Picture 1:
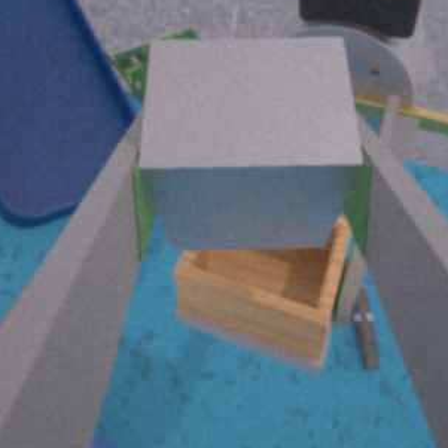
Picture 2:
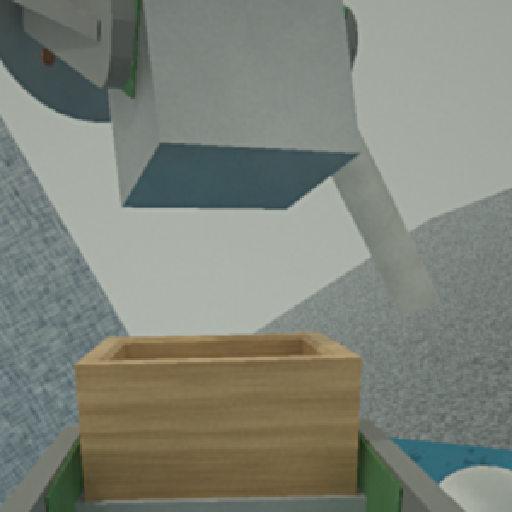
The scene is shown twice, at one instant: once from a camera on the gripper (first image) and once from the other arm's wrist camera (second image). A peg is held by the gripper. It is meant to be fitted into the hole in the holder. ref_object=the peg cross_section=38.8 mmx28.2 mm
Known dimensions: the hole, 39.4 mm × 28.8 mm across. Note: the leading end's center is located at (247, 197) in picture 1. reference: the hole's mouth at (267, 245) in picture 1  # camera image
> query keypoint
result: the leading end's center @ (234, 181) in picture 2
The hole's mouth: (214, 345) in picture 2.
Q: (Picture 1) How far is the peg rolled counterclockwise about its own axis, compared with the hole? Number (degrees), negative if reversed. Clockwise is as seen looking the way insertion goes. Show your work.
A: Across its leading end, its midline runs from (175, 198) to (318, 195)
Matched to the hole, that would run from (181, 174) to (316, 221)
So it's rolled about 21° counterclockwise
Final answer: 21

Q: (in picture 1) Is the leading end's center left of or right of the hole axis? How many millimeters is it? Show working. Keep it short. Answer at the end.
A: Leading end at (247, 197), hole at (267, 245)
Gap along the axis ≈ 31.1 mm
Pushed straight in, it lands at (246, 258)
Its miss has a component of 20.1 px left
Scale that way ≈ 3.18 px/mm
Offset = 20.1 / 3.18 = 6.3 mm
Final answer: 6.3 mm left

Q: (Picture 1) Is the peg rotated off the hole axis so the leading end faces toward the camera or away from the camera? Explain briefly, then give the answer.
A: Leading end at (247, 197)
50 mm back along its center line: (249, 98)
If it were straight, that would be at (248, 47)
The difference has a component of 43.1 px toward the camera
At about 3.23 px/mm, that's 43.1 / 3.23 = 13.3 mm
Its rear end leans asin(13.3 / 50) = 15° that way, so its leading end points away from the camera
Final answer: Away

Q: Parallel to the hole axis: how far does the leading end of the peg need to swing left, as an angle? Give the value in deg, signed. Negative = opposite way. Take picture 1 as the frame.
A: -1

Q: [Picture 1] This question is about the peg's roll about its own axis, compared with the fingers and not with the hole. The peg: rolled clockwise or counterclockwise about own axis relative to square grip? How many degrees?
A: 0 degrees

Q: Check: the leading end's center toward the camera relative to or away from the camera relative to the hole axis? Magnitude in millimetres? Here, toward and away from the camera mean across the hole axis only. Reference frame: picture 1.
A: 4.9 mm toward

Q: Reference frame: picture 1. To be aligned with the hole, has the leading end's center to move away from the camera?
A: Yes
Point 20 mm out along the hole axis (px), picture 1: (269, 207)
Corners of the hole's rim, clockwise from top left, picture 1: (226, 193), (338, 227), (316, 307), (191, 264)
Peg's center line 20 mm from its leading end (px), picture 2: (222, 80)
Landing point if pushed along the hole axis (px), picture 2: (235, 340)

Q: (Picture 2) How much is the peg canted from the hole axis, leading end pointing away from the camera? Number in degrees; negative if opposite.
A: -14

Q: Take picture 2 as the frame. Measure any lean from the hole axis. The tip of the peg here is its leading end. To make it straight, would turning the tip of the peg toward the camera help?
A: No
